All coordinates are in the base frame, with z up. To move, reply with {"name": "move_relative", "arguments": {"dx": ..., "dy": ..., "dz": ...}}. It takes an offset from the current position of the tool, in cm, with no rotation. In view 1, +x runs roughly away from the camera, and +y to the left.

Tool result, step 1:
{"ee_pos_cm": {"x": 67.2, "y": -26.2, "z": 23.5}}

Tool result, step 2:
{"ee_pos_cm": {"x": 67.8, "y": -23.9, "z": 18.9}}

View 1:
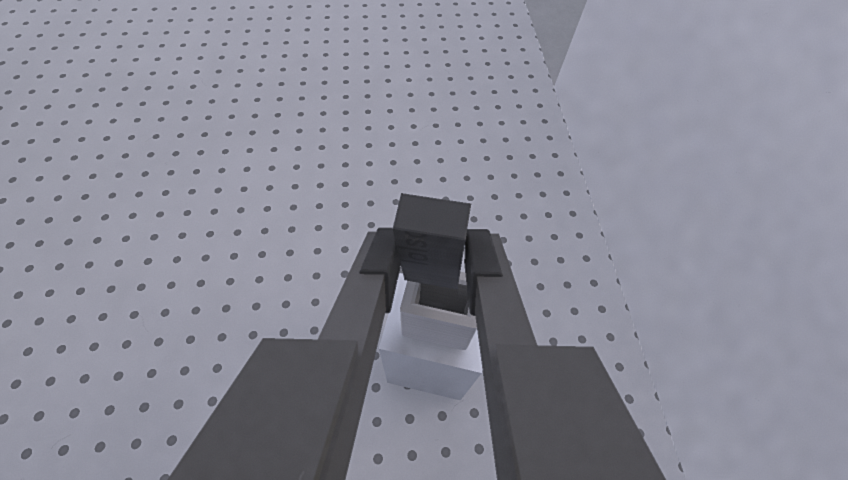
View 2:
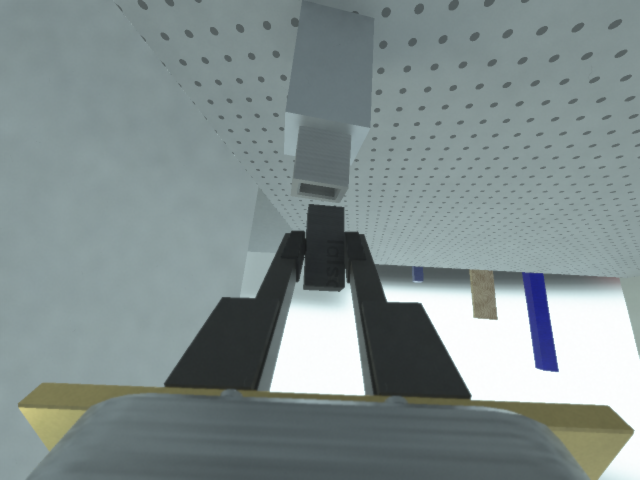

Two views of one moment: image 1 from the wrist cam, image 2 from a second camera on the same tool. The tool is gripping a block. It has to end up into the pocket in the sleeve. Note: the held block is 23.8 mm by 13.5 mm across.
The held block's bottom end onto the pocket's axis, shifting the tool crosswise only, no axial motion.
{"name": "move_relative", "arguments": {"dx": -0.7, "dy": -0.5, "dz": 0.0}}
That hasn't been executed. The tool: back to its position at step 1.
{"name": "move_relative", "arguments": {"dx": -0.6, "dy": -2.3, "dz": 4.6}}
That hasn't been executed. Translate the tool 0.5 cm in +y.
{"name": "move_relative", "arguments": {"dx": 0.0, "dy": 0.5, "dz": 0.0}}
